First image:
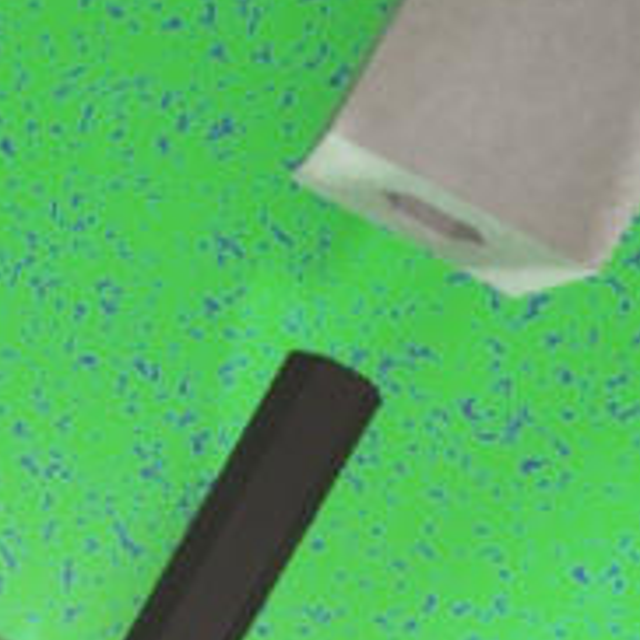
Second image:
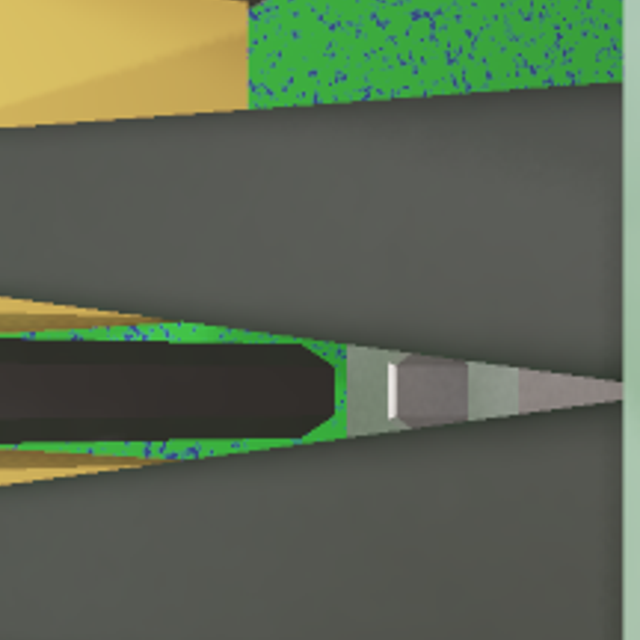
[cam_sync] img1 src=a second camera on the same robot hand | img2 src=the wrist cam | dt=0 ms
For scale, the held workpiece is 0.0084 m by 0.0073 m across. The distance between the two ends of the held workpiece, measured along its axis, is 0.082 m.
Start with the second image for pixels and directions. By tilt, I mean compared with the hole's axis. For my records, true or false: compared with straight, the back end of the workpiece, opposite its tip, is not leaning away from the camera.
True
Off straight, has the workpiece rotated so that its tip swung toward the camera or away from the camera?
Away from the camera
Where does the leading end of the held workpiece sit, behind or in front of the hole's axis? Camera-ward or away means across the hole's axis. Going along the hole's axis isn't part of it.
behind
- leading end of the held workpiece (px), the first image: [338, 371]
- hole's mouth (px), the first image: [430, 221]
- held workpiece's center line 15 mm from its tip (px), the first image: [242, 537]
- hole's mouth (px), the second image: [426, 391]
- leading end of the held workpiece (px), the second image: [304, 391]
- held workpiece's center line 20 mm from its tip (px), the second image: [132, 391]
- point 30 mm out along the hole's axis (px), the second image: [154, 391]
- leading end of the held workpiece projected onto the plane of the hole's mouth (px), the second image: [415, 390]
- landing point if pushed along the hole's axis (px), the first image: [425, 223]
